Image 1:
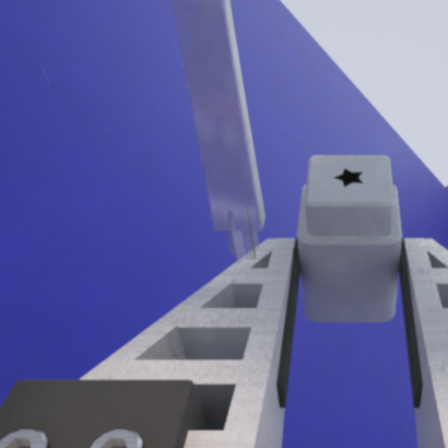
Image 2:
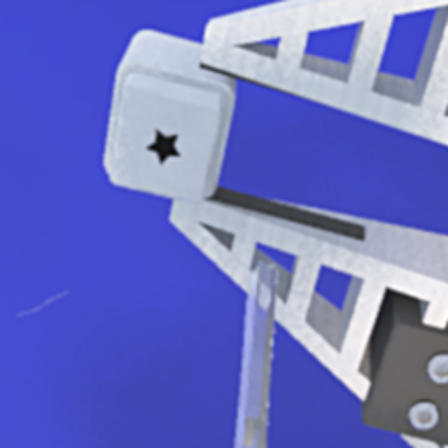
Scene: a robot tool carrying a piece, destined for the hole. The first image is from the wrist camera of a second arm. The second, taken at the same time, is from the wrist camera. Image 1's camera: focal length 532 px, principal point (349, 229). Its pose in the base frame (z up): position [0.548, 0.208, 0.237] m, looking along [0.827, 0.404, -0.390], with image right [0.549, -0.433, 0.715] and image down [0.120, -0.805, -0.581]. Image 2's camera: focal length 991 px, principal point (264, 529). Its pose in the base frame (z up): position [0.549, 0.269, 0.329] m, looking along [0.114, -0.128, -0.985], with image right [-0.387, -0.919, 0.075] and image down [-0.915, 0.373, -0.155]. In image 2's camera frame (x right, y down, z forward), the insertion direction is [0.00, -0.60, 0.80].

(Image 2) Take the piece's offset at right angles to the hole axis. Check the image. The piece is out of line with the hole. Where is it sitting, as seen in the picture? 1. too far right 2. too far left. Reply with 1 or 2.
1
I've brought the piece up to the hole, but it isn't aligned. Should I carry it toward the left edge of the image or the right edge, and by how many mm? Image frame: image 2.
The left edge, 14.9 mm
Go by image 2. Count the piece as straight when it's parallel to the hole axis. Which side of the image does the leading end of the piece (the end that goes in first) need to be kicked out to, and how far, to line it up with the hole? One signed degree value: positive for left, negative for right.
2°
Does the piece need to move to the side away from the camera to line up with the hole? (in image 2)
No
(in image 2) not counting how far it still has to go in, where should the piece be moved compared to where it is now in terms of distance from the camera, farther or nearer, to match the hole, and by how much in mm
nearer, 15.0 mm
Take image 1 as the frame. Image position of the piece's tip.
(245, 253)
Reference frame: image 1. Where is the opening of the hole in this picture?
(349, 177)
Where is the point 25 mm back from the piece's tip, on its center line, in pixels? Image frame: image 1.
(212, 64)
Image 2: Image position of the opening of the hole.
(164, 146)
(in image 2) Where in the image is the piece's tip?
(263, 271)
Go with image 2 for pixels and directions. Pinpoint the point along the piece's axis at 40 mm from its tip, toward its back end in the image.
(252, 418)
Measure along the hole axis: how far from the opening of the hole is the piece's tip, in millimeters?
0.2 mm
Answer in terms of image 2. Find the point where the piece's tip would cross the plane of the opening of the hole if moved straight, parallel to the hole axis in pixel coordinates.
(263, 271)
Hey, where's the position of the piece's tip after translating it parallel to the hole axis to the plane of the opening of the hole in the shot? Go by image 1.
(245, 254)
